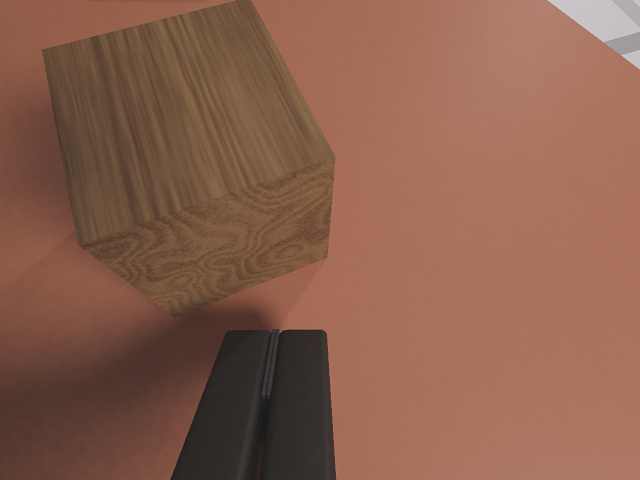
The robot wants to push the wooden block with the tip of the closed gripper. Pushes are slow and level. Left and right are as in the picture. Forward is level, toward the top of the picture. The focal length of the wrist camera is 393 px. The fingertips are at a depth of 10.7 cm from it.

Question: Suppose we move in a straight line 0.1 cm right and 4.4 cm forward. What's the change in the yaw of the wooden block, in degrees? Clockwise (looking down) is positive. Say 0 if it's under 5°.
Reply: -18

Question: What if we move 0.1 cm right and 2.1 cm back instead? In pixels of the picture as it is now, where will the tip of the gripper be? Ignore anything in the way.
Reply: (275, 440)

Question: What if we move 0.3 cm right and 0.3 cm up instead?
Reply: (286, 353)

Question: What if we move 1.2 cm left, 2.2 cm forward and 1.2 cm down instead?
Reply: (245, 289)

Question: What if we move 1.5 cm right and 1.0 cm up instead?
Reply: (333, 349)

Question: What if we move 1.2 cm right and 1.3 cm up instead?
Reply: (322, 347)
